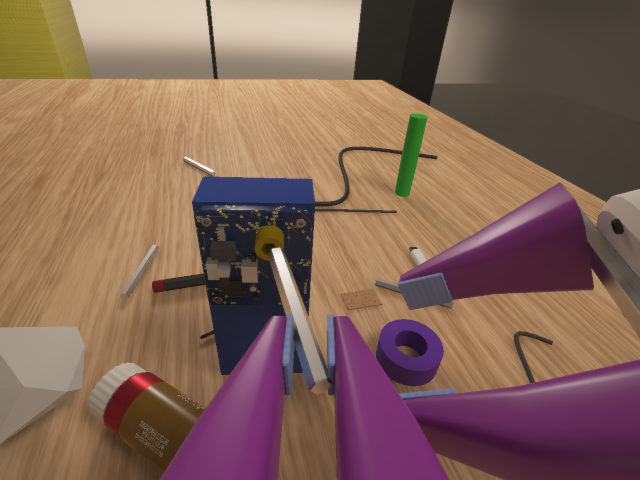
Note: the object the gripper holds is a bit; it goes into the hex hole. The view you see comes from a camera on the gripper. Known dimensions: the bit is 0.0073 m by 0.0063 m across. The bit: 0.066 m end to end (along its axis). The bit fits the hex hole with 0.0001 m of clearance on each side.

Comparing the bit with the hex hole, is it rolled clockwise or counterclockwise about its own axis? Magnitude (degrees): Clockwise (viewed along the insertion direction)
3 degrees counterclockwise
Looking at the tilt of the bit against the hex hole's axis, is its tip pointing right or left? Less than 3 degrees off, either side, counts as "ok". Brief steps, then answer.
Tip at (276, 253)
50 mm back along its center line: (306, 344)
If it were straight, that would be at (271, 350)
The difference has a component of 34.6 px right
At about 3.16 px/mm, that's 34.6 / 3.16 = 10.9 mm
Its tail end leans asin(10.9 / 50) = 13° that way, so its tip points left
So: left
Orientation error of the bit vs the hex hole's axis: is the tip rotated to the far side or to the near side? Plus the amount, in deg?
2 degrees to the far side
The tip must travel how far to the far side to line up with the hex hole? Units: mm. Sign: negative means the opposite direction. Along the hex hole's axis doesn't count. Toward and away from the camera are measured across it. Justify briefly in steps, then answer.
Tip at (276, 253), hex hole at (269, 249)
Gap along the axis ≈ 5.9 mm
Pushed straight in, it lands at (276, 245)
Its miss has a component of 4.3 px to the near side
Scale that way ≈ 1.81 px/mm
Offset = 4.3 / 1.81 = 2.4 mm
So: 2.4
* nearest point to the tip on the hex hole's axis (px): (268, 257)
